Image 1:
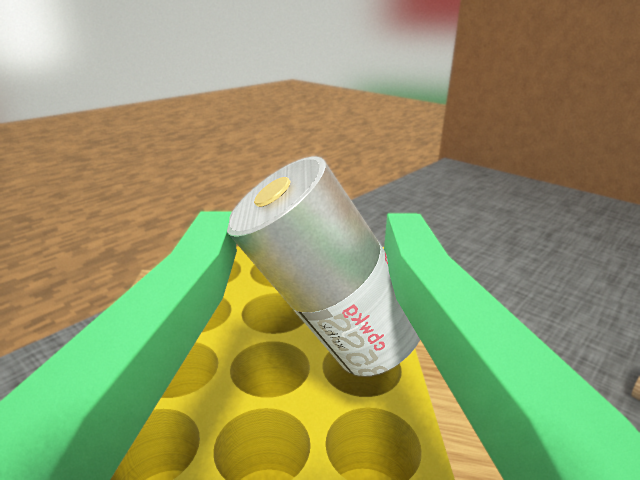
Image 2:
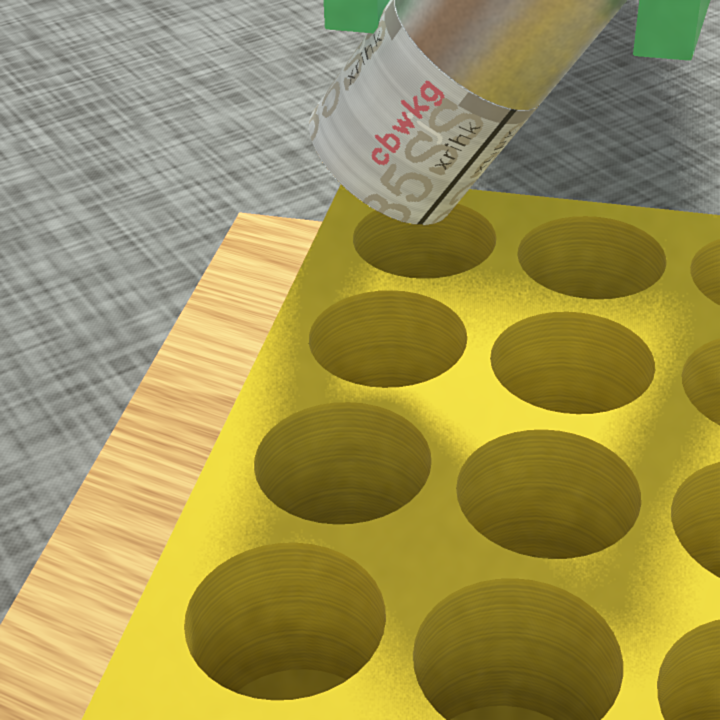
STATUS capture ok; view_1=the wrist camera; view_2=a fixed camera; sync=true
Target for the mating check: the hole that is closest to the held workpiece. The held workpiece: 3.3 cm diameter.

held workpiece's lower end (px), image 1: [380, 333]
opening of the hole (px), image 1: [373, 444]
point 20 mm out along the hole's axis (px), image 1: [377, 405]
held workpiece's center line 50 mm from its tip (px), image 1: [295, 223]
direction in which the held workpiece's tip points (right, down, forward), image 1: [0.53, 0.72, 0.45]
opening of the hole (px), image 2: [387, 336]
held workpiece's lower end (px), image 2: [380, 162]
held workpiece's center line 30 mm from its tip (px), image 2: [469, 47]
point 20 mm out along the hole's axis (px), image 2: [386, 262]
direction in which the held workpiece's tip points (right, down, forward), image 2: [-0.53, 0.61, 0.59]
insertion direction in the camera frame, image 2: [0.03, 0.78, 0.63]
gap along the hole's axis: 47.1 mm
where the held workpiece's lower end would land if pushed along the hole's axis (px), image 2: [384, 351]
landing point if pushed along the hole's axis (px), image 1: [370, 432]

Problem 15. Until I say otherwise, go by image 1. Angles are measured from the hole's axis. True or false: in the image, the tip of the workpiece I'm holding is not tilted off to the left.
True

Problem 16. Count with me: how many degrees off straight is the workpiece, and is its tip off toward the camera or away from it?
11 degrees, away from the camera.

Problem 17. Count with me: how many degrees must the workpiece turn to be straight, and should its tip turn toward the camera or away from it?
11 degrees, toward the camera.

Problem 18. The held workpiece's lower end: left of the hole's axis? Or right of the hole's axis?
left

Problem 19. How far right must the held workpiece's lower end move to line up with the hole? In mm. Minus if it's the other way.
+1.5

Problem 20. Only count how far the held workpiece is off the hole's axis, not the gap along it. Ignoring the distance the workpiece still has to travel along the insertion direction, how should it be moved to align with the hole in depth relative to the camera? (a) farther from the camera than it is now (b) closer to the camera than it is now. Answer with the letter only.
b

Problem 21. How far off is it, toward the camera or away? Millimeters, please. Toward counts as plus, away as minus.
-5.2 mm

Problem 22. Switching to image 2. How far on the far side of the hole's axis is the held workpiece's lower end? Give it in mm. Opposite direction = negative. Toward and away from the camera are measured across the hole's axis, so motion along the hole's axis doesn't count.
-5.4
